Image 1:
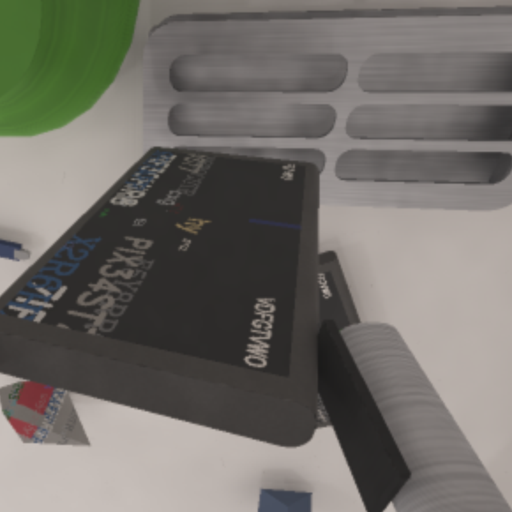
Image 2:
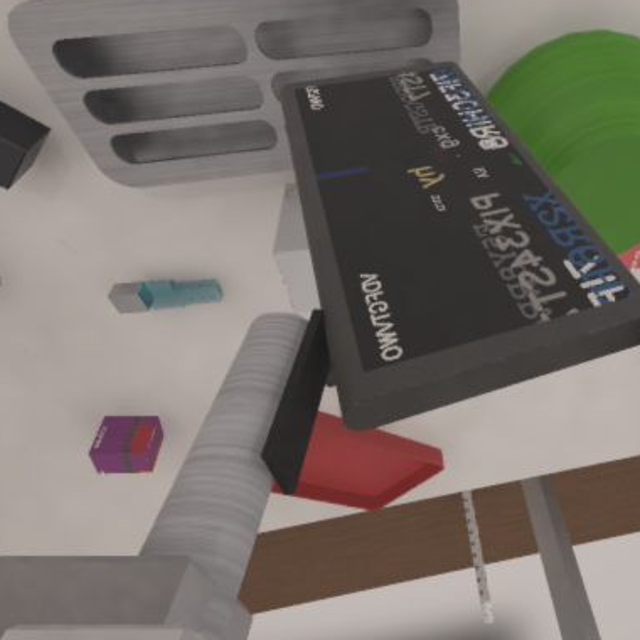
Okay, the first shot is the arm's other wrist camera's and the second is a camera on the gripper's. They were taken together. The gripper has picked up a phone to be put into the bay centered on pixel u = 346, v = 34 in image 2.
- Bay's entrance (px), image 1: [243, 162]
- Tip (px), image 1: [228, 168]
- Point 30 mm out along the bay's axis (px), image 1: [247, 192]
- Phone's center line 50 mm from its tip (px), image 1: [201, 222]
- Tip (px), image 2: [374, 87]
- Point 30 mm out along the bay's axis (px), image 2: [345, 61]
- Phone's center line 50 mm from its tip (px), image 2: [413, 164]
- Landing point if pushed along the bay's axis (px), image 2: [371, 58]
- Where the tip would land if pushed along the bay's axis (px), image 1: [226, 140]
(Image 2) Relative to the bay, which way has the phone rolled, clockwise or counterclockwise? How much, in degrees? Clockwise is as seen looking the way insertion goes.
Clockwise, 2°
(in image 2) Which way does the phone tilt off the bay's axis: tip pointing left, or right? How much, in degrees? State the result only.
Left, 10°
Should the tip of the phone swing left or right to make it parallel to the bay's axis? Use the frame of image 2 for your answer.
Right
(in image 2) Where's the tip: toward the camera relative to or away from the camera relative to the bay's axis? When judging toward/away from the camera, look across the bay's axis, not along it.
Away
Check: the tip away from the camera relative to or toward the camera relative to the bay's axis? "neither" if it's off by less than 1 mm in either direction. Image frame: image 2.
Away
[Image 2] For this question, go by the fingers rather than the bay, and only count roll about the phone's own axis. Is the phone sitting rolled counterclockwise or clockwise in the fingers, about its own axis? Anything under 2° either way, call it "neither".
neither
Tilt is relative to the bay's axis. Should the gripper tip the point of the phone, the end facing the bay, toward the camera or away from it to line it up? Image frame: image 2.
Away from it
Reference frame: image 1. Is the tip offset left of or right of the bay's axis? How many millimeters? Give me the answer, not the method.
Left, 6 mm
